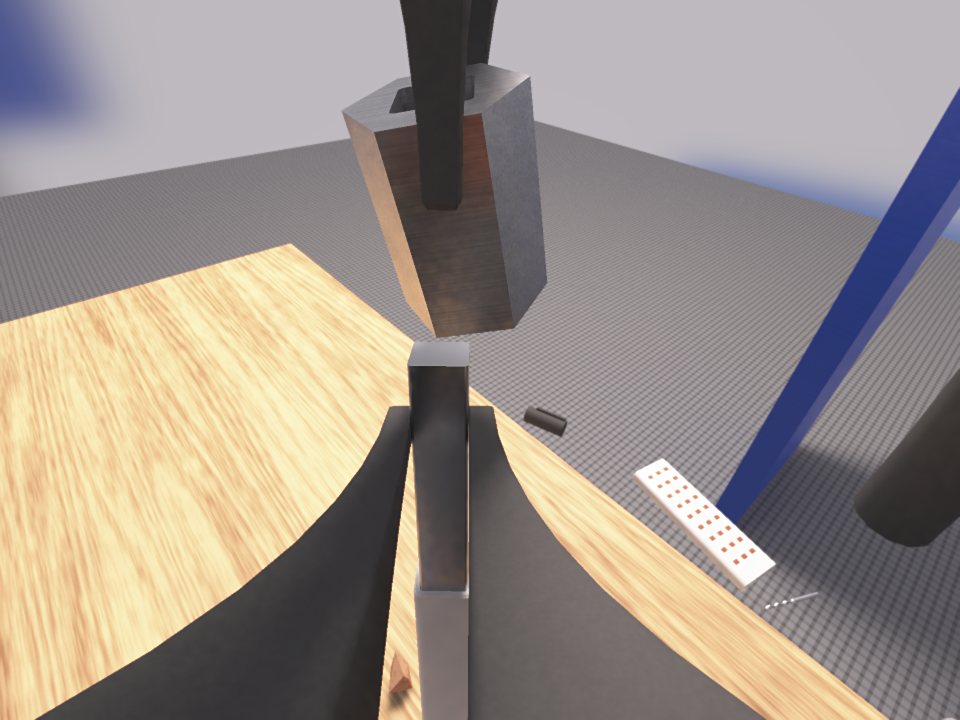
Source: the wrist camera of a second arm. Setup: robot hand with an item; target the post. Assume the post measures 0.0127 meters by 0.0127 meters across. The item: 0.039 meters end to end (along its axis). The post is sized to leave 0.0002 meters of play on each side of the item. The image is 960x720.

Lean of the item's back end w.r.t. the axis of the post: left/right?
Left
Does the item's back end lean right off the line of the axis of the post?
No
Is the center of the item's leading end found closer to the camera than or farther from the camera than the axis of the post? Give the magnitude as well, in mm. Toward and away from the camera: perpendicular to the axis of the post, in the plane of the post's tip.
4.3 mm farther
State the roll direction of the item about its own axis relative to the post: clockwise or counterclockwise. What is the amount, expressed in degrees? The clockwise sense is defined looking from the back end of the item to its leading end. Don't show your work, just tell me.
2 degrees clockwise
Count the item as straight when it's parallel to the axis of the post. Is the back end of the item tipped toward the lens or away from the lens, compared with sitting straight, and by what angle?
Toward the lens, 19°
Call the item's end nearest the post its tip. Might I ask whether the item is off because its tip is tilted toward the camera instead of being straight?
No
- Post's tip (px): (439, 353)
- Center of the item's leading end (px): (475, 293)
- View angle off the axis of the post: 66 degrees
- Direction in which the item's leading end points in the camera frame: [0.16, 0.71, 0.69]
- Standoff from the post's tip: 12.0 mm
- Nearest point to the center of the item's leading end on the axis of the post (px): (438, 300)
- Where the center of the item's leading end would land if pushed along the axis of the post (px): (475, 345)
